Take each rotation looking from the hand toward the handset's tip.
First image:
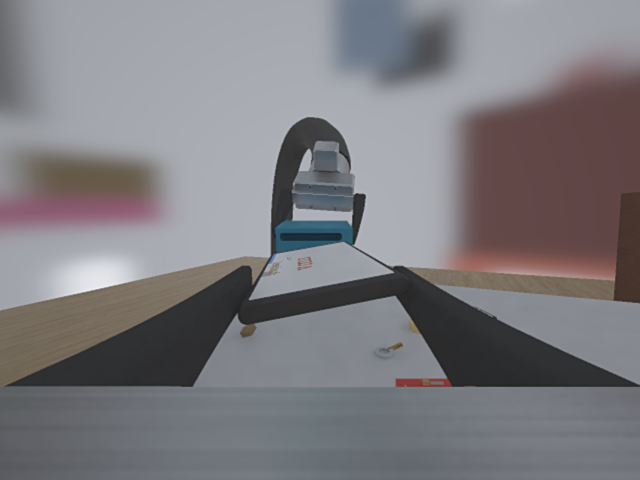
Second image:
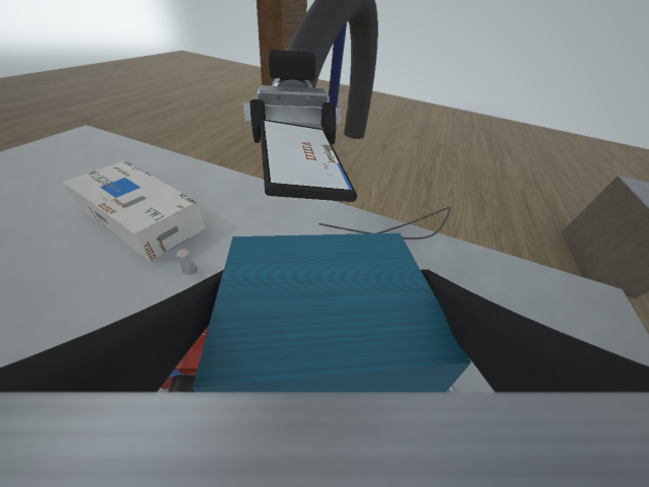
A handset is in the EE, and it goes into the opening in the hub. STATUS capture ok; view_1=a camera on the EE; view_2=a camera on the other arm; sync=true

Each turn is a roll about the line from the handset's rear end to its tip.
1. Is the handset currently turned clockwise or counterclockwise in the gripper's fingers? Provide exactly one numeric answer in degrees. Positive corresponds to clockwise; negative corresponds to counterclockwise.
-9.3

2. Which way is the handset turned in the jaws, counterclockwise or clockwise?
counterclockwise
